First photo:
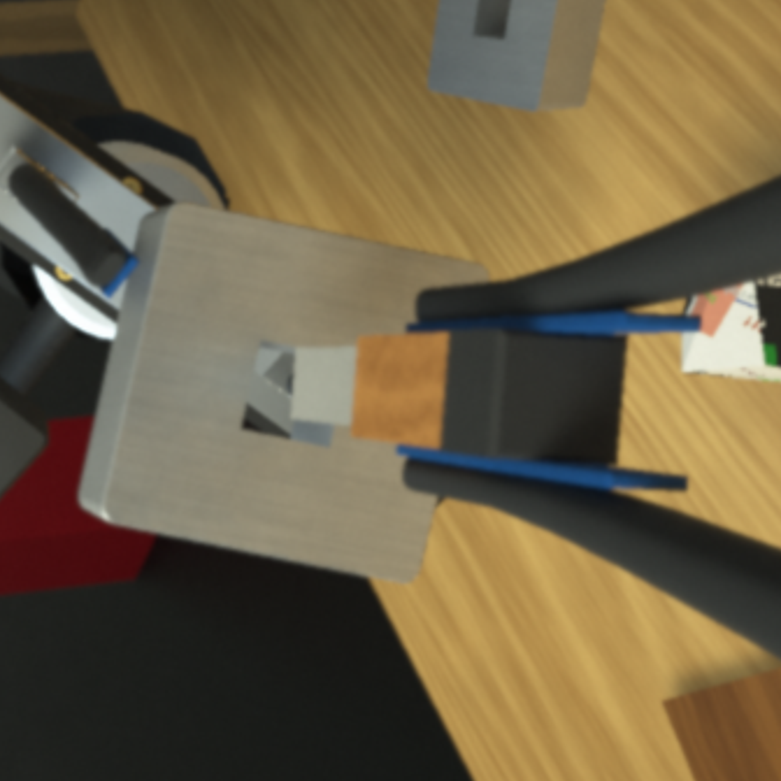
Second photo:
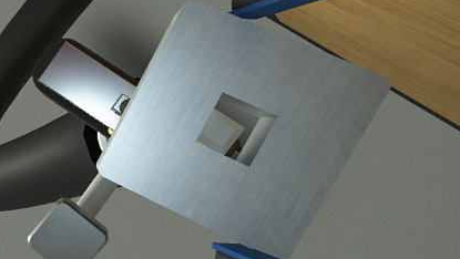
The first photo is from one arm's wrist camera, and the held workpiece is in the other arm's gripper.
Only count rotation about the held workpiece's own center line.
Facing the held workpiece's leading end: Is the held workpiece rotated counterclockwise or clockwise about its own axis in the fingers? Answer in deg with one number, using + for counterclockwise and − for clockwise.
24

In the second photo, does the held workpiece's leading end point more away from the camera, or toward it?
Away

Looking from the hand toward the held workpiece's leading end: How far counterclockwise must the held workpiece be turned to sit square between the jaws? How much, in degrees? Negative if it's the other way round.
24

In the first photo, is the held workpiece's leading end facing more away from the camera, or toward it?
Toward
